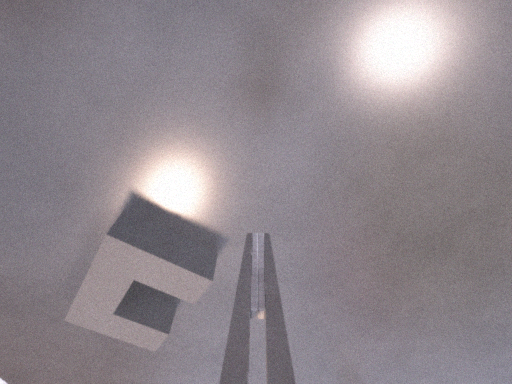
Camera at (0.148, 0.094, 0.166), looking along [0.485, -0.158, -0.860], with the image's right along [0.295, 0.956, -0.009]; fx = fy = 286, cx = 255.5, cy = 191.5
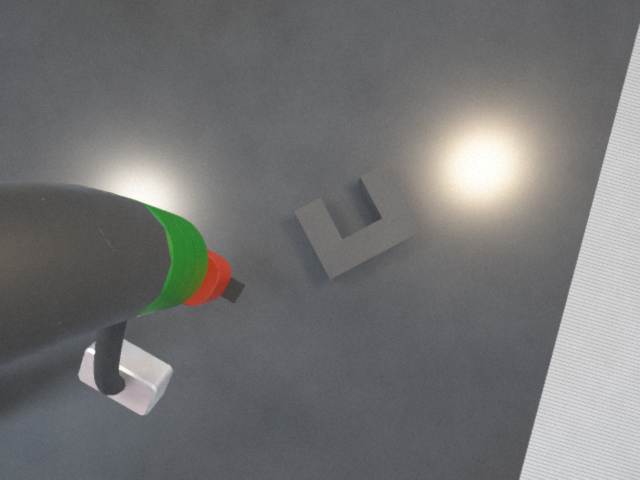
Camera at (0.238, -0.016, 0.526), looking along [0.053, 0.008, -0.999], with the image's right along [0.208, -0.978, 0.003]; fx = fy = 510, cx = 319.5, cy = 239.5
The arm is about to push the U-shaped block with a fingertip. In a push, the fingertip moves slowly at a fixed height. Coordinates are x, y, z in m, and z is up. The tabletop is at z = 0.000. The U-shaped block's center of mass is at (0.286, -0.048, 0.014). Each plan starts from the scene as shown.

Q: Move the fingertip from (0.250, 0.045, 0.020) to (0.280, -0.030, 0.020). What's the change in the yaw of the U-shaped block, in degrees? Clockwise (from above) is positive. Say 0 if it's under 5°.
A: 0

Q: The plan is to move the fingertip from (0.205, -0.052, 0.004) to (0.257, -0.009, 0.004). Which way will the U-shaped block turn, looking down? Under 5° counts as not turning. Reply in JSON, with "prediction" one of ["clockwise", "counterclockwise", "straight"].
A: {"prediction": "clockwise"}

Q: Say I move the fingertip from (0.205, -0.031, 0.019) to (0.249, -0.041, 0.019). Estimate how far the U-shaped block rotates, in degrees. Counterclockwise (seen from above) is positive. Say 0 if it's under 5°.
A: -11

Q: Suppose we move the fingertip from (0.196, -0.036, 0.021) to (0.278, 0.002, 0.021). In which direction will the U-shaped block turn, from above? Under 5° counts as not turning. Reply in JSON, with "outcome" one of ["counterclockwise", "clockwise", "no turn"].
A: {"outcome": "clockwise"}

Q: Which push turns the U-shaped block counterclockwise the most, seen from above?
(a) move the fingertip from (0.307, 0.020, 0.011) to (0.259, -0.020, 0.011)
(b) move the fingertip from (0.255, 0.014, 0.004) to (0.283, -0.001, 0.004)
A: (a)

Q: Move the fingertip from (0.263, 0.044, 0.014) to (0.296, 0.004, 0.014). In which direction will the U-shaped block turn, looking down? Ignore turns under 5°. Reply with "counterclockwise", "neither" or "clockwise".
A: clockwise

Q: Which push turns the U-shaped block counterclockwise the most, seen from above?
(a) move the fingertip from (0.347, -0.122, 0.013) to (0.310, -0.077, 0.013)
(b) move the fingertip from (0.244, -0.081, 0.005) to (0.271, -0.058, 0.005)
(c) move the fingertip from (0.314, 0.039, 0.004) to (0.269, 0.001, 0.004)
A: (c)

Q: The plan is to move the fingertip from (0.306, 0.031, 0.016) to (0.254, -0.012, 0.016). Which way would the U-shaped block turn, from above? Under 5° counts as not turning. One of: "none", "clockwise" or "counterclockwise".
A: counterclockwise

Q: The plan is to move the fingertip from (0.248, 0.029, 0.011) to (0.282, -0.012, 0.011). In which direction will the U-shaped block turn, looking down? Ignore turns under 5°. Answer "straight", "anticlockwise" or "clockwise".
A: clockwise
